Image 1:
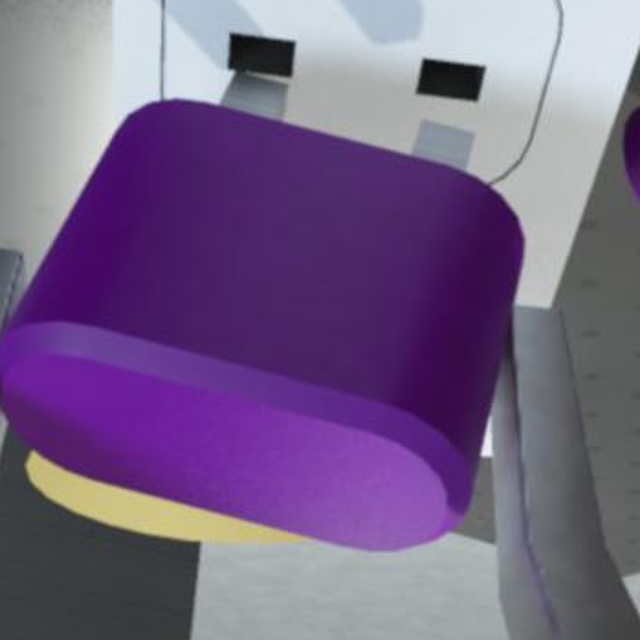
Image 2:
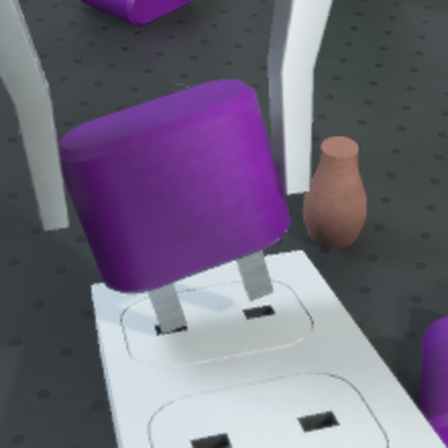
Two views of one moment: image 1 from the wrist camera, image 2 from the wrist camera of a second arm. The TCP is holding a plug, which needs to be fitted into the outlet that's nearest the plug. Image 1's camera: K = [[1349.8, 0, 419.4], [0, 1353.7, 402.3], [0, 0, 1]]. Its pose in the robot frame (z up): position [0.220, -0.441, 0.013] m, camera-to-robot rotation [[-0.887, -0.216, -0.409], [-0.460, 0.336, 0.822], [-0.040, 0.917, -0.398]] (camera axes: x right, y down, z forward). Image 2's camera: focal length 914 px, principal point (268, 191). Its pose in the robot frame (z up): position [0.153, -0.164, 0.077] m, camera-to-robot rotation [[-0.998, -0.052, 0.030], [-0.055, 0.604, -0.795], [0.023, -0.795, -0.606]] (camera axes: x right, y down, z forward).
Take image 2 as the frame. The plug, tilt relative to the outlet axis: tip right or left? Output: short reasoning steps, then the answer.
Tip at (217, 310)
50 mm back along its center line: (155, 120)
If it were straight, that would be at (201, 110)
The difference has a component of 46.2 px left
At about 4.6 px/mm, that's 46.2 / 4.6 = 10.0 mm
Its rear end leans asin(10.0 / 50) = 12° that way, so its tip points right
So: right
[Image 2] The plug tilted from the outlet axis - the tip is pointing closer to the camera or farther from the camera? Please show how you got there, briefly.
If it were straight, the plug would be seen about 61° from end-on
It's seen about 60° from end-on
Its rear end leans 61 - 60 = 1° closer to the camera, so its tip points farther from the camera
So: farther
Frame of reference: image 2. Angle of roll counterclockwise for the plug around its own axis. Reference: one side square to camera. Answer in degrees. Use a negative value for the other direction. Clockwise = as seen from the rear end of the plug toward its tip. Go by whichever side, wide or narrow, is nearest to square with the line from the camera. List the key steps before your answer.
Across its tip, its midline runs from (161, 330) to (272, 289)
Square to the camera, that would run from (161, 329) to (273, 291)
So it's rolled about 3° counterclockwise
So: 3
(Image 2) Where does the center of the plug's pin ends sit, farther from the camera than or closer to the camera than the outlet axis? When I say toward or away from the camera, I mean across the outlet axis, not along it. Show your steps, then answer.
Image 2: tip at (217, 310), outlet at (215, 319)
Image 1: tip at (354, 112), outlet at (356, 68)
Let g be the gap along the axis, d the offset away from image 2's camera, and s the offset to the right in image 2
s ≈ 0.7 mm
In image 2 it looks 2.2 mm out along the axis: 0.87 g + 0.49 d = 2.2
In image 1 it looks 5.0 mm out along the axis: 0.6 g - 0.77 d + 0.21 s = 5.0
Solving: g = 4.2 mm, d = -3.0 mm
So: closer
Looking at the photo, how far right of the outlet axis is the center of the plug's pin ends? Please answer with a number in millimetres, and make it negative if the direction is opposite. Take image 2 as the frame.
0.7
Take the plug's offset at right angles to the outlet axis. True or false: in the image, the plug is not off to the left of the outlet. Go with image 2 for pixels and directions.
True
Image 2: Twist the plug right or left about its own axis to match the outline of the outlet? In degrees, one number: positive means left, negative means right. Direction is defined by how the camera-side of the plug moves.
0
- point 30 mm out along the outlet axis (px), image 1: (349, 251)
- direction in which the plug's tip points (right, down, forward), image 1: [0.20, -0.74, 0.64]
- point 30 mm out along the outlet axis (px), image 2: (206, 206)
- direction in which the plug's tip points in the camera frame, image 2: [0.25, 0.88, 0.41]
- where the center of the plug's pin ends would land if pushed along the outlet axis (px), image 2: (218, 325)
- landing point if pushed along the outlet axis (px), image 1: (355, 89)
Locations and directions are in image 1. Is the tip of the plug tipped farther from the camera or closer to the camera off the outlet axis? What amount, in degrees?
farther, 1°
